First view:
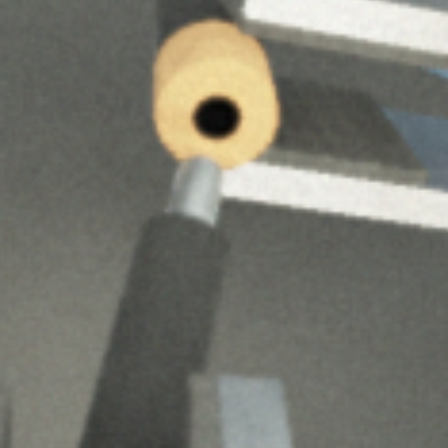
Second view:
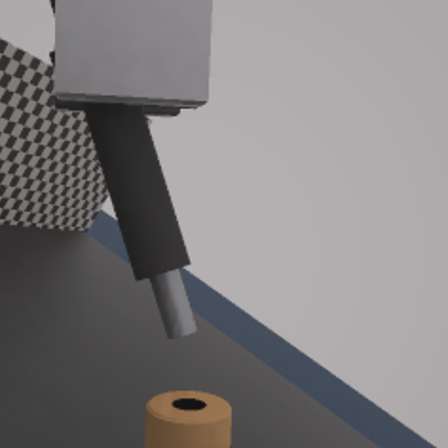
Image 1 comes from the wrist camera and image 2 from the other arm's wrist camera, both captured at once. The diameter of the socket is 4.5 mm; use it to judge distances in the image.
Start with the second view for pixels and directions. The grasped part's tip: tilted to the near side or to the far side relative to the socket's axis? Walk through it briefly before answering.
If it were straight, the grasped part would be seen about 75° from end-on
It's seen about 84° from end-on
Its rear end leans 84 - 75 = 9° to the far side, so its tip points to the near side
Final answer: near side
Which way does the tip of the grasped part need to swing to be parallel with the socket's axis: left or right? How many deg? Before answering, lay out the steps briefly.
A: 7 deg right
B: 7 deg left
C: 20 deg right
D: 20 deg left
Tip at (182, 334)
20 mm back along its center line: (136, 185)
If it were straight, that would be at (188, 177)
The difference has a component of 52.6 px left
At about 7.9 px/mm, that's 52.6 / 7.9 = 6.7 mm
Its rear end leans asin(6.7 / 20) = 20° that way, so its tip points right
Final answer: D
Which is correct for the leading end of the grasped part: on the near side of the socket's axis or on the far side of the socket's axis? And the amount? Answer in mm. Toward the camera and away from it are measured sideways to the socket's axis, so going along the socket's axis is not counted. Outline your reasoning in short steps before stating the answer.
The second view: tip at (182, 334), socket at (189, 404)
The first view: tip at (201, 171), socket at (217, 117)
Let g be the gap along the axis, d the offset away from the second view's camera, and s the offset to the right in the second view
s ≈ -1.2 mm
In the second view it looks 8.6 mm out along the axis: 0.94 g + 0.35 d = 8.6
In the first view it looks -1.9 mm across the axis (right is positive): -0.92 d + 0.38 s = -1.9
Solving: g = 8.6 mm, d = 1.6 mm
Final answer: far side, 1.6 mm
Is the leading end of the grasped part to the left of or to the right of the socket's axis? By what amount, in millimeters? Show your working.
Tip at (182, 334), socket at (189, 404)
Gap along the axis ≈ 8.6 mm
Pushed straight in, it lands at (180, 399)
Its miss has a component of 9.0 px left
Scale that way ≈ 7.75 px/mm
Offset = 9.0 / 7.75 = 1.2 mm
Final answer: left, 1.2 mm
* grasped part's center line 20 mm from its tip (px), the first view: (153, 369)
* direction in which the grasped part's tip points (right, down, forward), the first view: [0.25, -0.57, 0.78]
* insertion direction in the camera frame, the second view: [-0.04, 0.99, 0.13]
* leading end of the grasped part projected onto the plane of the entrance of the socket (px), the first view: (197, 125)
